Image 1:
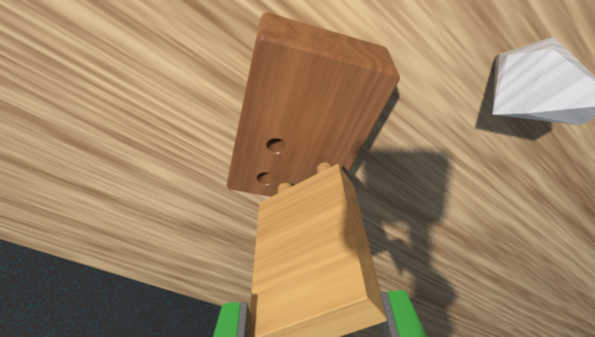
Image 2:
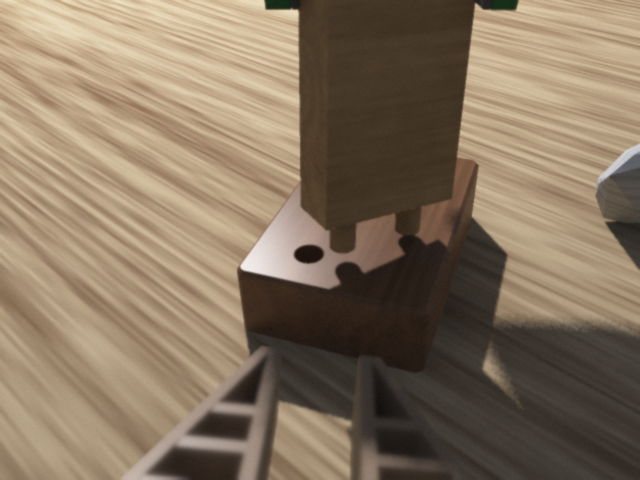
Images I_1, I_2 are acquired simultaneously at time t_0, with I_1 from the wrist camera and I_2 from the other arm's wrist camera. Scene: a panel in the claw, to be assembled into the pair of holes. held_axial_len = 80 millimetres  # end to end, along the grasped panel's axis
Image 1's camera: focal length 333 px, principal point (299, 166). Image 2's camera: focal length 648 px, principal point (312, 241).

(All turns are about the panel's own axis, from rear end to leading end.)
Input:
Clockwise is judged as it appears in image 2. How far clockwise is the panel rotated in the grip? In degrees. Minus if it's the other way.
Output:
-28
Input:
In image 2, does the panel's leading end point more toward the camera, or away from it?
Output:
Away
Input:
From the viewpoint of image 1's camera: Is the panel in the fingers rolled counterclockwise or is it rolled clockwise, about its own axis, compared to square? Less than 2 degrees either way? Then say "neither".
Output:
Counterclockwise
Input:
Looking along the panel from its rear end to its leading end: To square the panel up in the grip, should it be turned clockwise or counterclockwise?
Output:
Clockwise
